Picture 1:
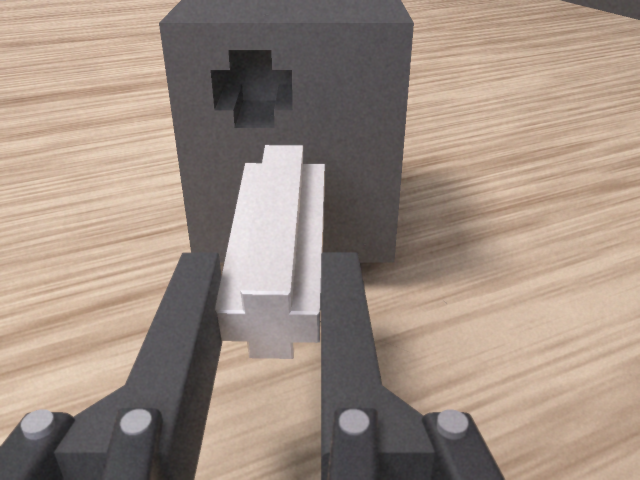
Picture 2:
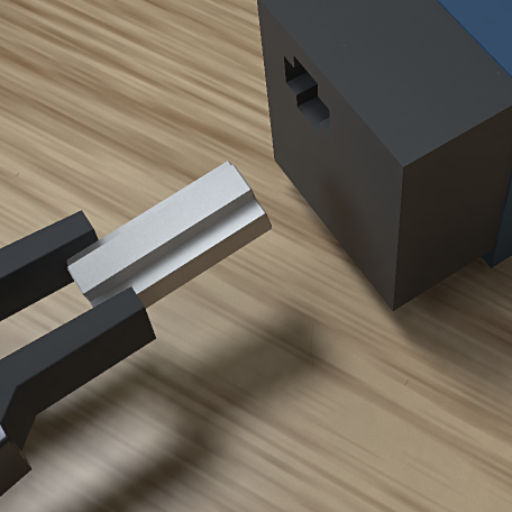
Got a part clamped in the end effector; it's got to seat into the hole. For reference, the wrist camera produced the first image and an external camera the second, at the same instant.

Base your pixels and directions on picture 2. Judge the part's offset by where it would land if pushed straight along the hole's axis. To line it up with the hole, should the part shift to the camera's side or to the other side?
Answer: the camera's side
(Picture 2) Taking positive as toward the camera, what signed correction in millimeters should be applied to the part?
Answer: +7.7 mm
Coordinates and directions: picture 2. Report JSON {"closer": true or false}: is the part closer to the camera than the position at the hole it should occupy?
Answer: {"closer": false}
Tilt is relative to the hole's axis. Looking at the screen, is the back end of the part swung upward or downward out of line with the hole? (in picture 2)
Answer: downward
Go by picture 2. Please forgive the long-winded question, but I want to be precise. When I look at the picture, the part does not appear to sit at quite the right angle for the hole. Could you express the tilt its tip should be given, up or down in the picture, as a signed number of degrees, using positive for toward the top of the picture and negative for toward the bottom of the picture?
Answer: -4°
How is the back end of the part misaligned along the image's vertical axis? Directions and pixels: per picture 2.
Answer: Tilted down
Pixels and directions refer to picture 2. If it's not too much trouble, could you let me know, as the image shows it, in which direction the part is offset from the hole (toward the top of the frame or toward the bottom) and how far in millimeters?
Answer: Toward the bottom of the frame, 18.8 mm
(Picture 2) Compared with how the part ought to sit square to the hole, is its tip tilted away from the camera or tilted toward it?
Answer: Toward it
